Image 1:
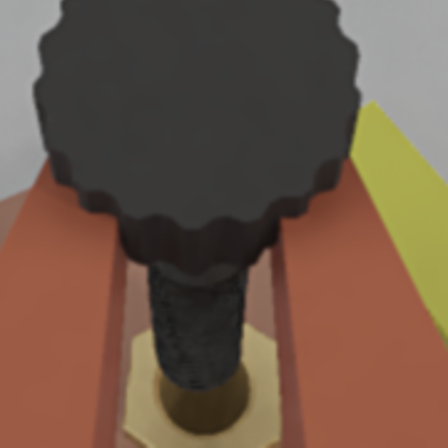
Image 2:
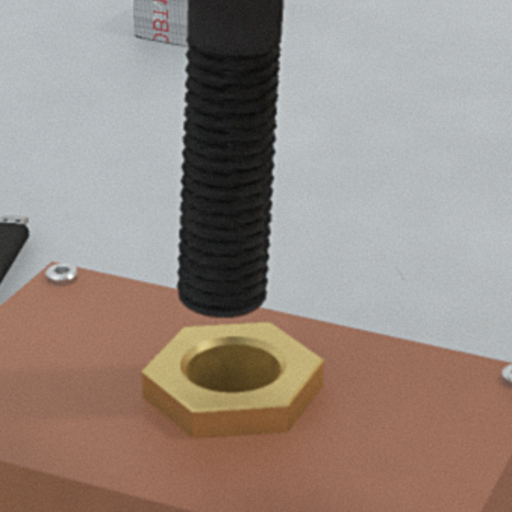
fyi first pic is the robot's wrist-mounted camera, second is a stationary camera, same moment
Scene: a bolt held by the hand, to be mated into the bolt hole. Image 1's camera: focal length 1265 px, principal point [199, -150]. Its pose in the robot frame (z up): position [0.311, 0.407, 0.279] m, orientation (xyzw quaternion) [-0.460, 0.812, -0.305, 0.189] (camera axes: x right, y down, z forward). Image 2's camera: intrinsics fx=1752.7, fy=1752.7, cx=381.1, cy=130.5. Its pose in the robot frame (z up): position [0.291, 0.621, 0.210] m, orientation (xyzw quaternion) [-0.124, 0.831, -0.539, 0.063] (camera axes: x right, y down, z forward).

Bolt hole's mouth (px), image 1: [204, 385]
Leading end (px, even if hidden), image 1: [198, 346]
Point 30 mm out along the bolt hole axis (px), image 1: [200, 320]
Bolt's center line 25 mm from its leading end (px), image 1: [198, 294]
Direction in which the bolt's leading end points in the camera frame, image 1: [0.00, 0.64, 0.77]
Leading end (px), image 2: [221, 296]
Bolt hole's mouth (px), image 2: [233, 363]
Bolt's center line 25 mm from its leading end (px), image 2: [227, 168]
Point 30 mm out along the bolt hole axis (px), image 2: [232, 213]
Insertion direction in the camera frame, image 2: [-0.03, 0.91, 0.41]
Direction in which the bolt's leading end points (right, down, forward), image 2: [-0.08, 0.90, 0.42]
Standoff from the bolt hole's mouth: 0.0131 m
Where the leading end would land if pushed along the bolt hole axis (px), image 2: [222, 360]
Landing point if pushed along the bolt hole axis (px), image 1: [200, 373]
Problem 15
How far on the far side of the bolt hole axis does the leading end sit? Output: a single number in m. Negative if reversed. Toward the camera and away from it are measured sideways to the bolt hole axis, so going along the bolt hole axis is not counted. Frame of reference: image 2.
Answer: 0.0011
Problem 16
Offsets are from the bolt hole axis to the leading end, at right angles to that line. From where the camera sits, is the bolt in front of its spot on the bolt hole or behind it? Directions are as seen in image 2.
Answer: behind
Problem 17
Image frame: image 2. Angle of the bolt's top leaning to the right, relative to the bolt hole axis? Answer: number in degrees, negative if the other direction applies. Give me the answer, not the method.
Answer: 3
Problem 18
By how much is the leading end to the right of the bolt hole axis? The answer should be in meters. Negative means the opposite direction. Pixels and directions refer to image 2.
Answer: -0.0020
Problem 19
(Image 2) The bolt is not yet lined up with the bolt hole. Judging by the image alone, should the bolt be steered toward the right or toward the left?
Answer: Toward the right
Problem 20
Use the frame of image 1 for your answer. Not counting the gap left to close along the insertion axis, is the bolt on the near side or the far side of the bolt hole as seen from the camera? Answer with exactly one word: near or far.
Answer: far
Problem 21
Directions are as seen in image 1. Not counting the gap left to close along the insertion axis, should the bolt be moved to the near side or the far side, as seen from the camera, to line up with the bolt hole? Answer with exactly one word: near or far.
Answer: near
